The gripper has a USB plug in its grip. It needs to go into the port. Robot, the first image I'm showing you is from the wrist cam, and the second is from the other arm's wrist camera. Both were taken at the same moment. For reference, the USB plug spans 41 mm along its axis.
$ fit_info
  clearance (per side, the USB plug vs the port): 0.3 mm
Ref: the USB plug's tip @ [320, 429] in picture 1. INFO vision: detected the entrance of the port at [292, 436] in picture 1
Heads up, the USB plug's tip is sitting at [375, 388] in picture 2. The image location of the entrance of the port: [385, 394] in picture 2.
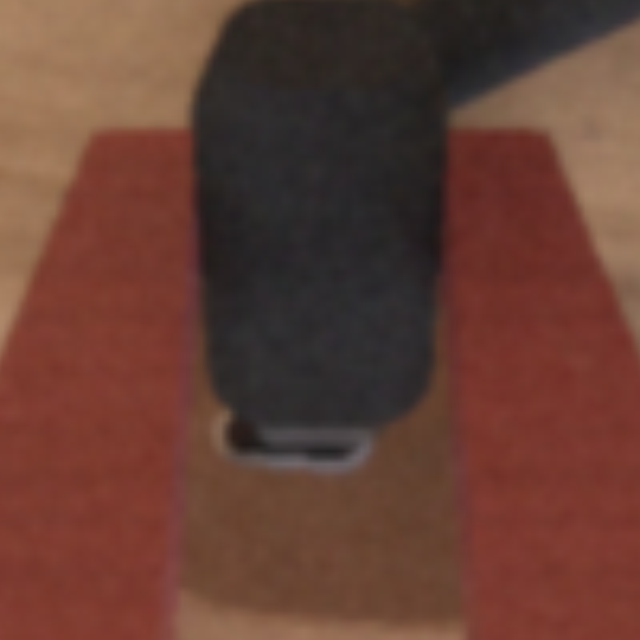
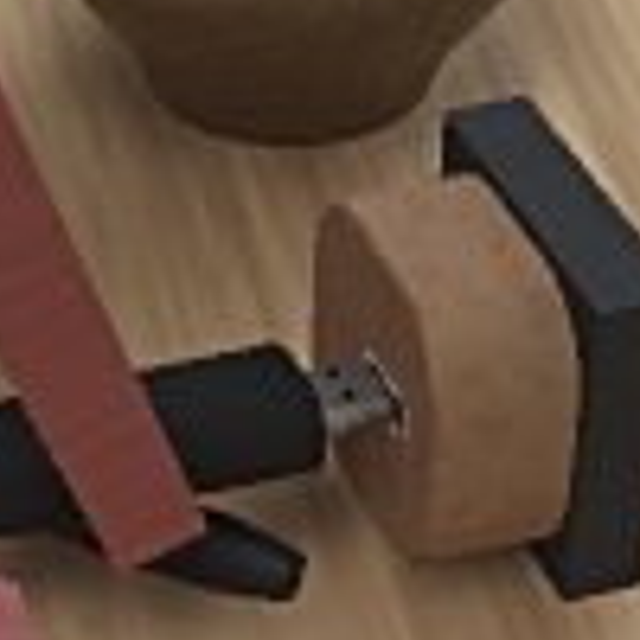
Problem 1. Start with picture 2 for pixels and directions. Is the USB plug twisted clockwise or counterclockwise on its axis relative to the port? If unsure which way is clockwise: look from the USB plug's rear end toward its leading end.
Counterclockwise

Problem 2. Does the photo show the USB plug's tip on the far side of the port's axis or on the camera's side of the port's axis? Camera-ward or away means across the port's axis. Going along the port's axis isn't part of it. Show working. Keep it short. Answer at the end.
Picture 2: leading end at [375, 388], port at [385, 394]
Picture 1: leading end at [320, 429], port at [292, 436]
Let g be the gap along the axis, d the offset away from picture 2's camera, and s the offset downward in picture 2
s ≈ -0.7 mm
In picture 2 it looks 0.7 mm out along the axis: 0.95 g + 0.32 d = 0.7
In picture 1 it looks 1.8 mm across the axis (right is positive): 0.82 d - 0.57 s = 1.8
Solving: g = 0.2 mm, d = 1.7 mm
Final answer: Far side
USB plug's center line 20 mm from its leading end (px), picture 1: [320, 259]
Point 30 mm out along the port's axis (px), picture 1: [287, 169]
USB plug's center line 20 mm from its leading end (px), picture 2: [158, 435]
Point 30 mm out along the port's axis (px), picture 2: [55, 465]
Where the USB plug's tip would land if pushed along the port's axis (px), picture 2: [377, 388]
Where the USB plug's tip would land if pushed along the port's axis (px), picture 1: [320, 430]

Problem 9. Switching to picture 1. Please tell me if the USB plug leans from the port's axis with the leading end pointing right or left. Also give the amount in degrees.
0°
